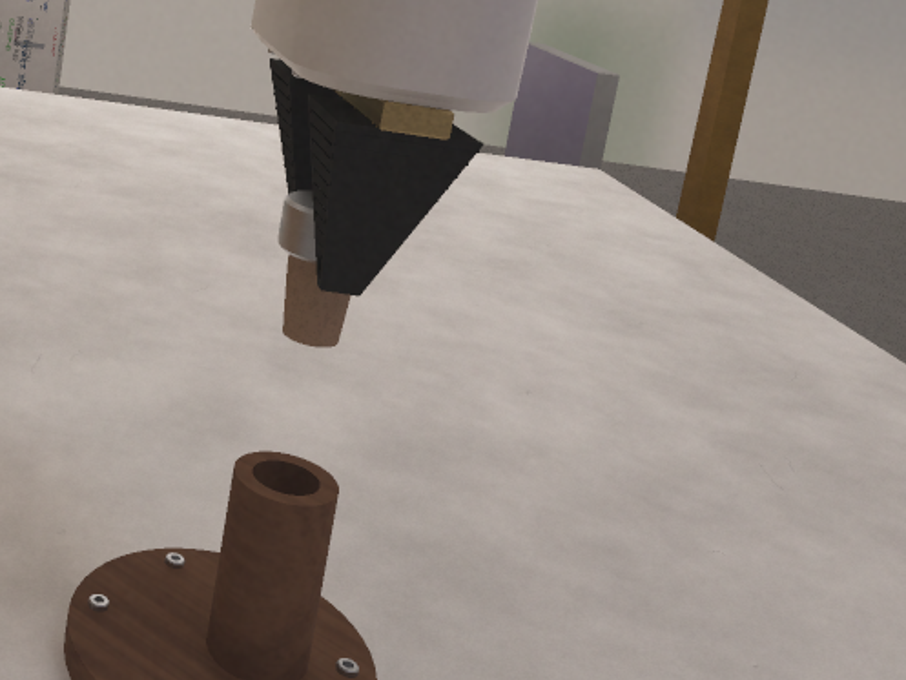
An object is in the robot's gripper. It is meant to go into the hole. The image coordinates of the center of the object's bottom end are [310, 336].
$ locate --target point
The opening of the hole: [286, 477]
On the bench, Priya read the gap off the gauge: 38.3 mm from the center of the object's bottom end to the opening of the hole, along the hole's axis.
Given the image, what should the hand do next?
It's lined up and straight, so slide it straight in.
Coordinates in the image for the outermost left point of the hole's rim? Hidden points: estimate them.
[252, 469]
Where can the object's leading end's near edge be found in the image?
[308, 345]
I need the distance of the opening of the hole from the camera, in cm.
32.2 cm
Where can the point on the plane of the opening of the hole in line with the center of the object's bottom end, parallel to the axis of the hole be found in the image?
[286, 477]
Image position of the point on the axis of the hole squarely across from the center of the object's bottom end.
[310, 336]
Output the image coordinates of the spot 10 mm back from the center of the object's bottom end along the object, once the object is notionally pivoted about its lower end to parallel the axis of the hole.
[316, 298]
